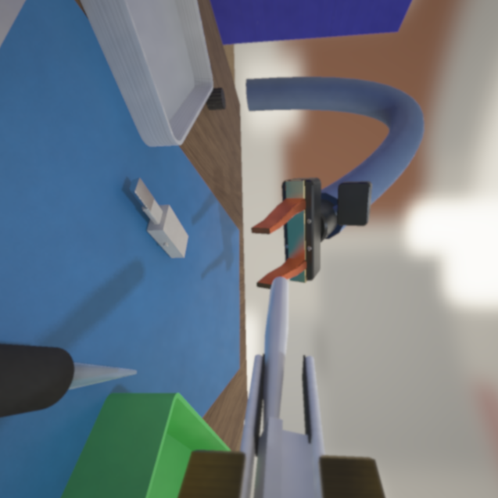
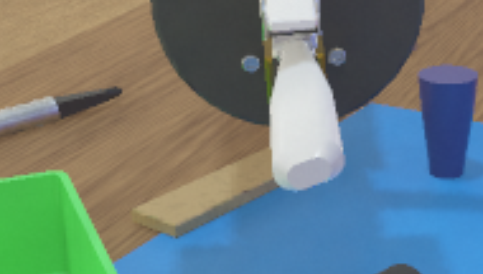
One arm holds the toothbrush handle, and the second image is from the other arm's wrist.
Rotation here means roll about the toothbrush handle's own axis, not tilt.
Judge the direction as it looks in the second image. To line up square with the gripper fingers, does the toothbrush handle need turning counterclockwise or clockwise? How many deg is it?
Clockwise, 16°
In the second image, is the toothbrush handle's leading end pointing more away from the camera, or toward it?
Toward
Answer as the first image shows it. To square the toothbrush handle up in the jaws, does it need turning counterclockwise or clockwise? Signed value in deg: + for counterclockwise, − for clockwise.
16
